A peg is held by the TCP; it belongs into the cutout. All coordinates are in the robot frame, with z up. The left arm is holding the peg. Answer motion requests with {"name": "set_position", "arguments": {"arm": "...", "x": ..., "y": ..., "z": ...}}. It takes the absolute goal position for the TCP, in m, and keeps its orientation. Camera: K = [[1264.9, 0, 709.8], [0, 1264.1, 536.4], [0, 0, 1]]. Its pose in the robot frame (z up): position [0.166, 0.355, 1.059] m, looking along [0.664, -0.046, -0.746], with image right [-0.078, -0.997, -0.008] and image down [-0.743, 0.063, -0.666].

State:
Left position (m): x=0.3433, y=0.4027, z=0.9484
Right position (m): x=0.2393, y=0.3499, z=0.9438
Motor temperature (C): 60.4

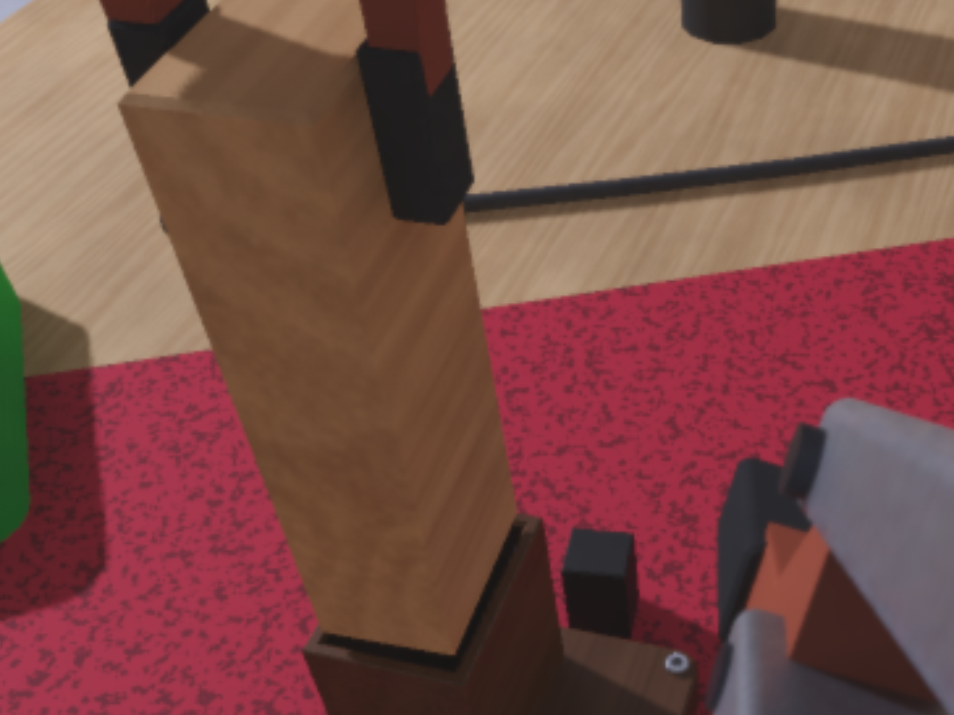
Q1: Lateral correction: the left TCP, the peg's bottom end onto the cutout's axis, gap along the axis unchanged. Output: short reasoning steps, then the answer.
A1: Now at x=0.3433, y=0.4027, z=0.9484
Move by x=0.0000, y=-0.0001, z=0.0000
x: 0.3433 + 0.0000 = 0.3433
y: 0.4027 - 0.0001 = 0.4026
z: 0.9484 + 0.0000 = 0.9484
Answer: {"name": "set_position", "arguments": {"arm": "left", "x": 0.3433, "y": 0.4026, "z": 0.9484}}
